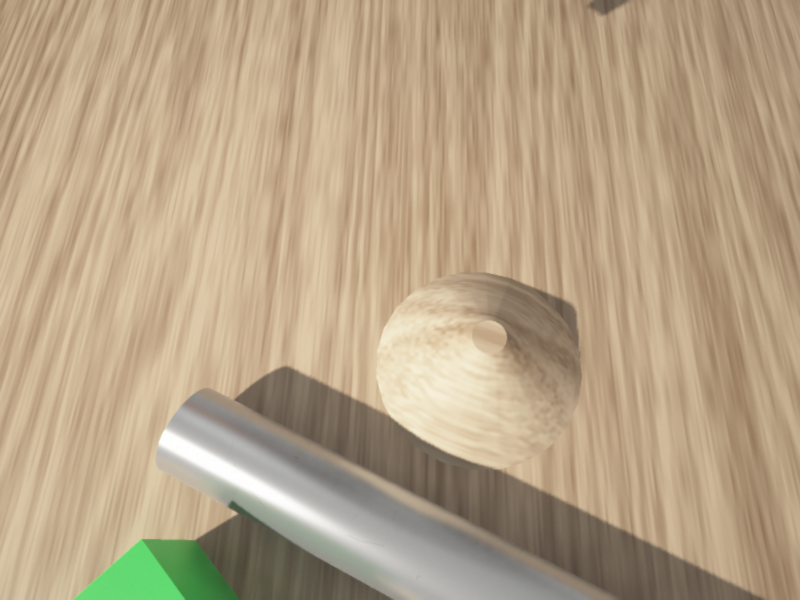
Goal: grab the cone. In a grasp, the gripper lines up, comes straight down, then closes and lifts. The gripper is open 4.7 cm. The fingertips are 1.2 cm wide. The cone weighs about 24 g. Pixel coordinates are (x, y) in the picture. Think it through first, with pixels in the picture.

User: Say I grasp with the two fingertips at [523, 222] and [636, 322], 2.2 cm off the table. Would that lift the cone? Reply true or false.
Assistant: Way in: clear.
Between the pads: nothing. They close 2.1 cm short of it.
Answer: false
